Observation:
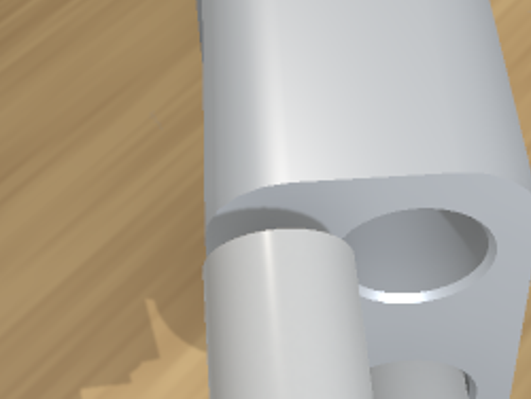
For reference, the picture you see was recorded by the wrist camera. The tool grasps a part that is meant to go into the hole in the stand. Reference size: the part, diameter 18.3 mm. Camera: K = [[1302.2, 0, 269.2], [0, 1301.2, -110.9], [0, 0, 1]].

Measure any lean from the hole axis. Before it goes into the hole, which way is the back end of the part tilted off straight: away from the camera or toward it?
The back end is tilted 8° away from the camera.
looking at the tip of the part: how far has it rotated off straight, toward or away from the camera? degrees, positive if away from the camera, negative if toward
-8°
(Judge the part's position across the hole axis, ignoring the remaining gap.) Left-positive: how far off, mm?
16.8 mm
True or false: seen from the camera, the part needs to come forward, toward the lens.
False
